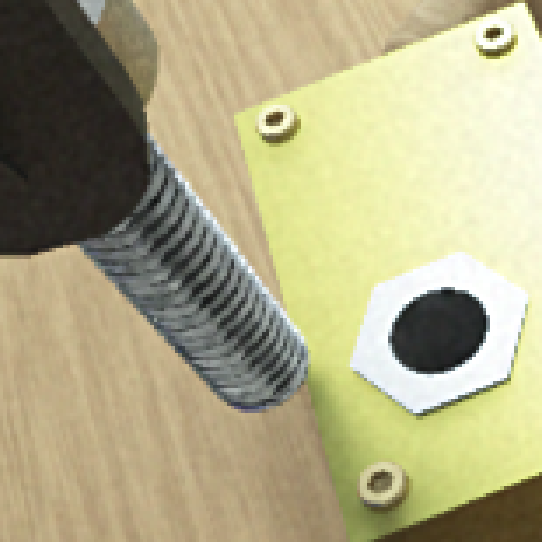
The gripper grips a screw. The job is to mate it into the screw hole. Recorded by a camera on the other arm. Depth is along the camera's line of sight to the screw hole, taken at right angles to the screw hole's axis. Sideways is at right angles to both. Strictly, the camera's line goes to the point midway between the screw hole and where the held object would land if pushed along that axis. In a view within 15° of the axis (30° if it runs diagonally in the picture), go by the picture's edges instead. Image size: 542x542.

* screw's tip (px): (264, 370)
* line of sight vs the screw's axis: 41°
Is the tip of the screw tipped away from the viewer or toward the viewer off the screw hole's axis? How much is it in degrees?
0°
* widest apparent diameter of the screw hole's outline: 105 px
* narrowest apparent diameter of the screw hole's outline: 83 px
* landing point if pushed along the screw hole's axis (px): (270, 378)
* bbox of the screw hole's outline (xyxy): [389, 287, 489, 375]
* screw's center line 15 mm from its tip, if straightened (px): (203, 297)
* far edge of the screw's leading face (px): (243, 339)
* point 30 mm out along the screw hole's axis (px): (342, 160)
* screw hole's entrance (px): (438, 330)
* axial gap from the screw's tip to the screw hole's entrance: 2 mm
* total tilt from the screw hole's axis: 0°
